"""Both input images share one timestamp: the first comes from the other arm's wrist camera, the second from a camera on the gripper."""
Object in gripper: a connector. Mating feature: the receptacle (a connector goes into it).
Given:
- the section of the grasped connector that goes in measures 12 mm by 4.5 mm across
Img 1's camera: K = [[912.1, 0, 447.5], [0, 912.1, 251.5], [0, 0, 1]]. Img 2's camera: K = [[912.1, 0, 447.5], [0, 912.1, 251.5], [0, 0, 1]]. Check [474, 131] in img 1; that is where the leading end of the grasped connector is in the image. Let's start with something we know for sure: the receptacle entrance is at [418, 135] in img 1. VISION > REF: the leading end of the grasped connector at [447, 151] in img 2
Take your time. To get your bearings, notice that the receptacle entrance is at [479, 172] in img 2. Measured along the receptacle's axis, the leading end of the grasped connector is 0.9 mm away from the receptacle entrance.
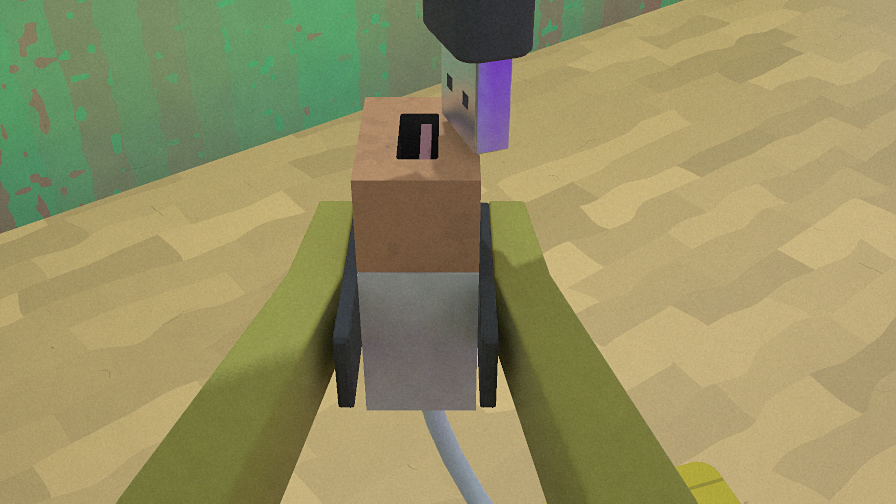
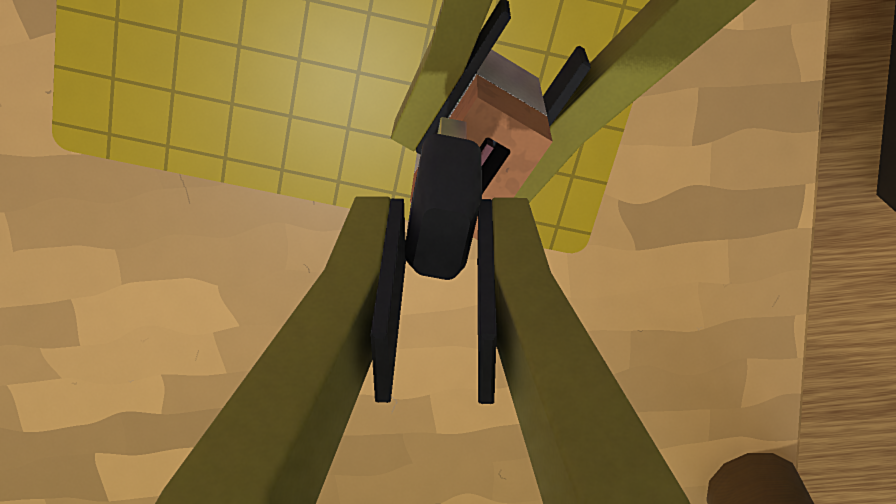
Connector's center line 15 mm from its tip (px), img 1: [476, 13]
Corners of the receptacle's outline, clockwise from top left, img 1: [400, 113], [439, 113], [438, 159], [395, 159]
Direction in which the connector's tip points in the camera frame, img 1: [0.00, 0.83, 0.56]
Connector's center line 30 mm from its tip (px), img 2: [442, 230]
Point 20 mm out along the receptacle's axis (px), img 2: [480, 223]
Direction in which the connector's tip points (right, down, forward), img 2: [0.02, -0.47, 0.88]
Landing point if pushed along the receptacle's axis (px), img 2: [447, 149]
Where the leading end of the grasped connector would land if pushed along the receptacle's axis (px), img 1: [474, 137]
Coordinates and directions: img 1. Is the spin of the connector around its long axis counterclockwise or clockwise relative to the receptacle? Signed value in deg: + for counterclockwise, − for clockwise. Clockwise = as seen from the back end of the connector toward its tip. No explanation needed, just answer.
20
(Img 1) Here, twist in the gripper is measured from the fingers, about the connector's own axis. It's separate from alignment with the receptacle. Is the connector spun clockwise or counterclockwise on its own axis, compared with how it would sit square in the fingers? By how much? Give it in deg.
Clockwise, 11°
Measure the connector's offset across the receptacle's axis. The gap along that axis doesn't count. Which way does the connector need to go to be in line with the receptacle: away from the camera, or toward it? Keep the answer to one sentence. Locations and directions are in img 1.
It needs to go away from the camera.
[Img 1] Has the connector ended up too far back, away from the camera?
No
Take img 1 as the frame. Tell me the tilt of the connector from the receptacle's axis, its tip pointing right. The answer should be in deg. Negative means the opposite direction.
0
